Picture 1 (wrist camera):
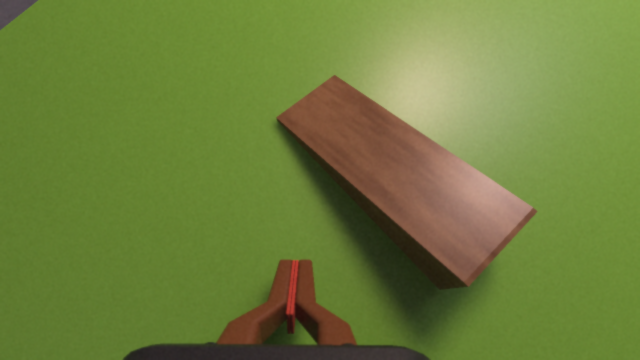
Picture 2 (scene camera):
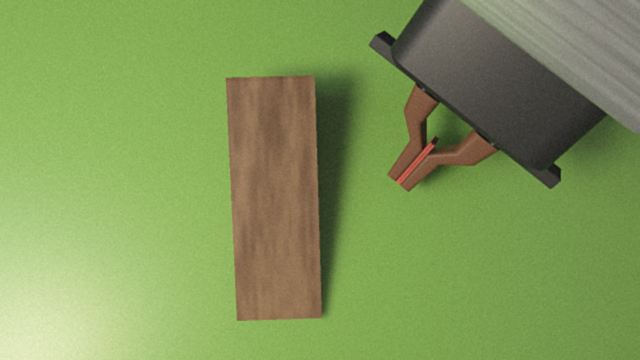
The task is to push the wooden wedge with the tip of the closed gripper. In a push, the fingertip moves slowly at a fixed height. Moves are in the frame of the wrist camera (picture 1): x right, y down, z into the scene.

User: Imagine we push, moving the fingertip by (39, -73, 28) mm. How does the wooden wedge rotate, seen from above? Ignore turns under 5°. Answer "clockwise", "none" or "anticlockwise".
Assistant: clockwise
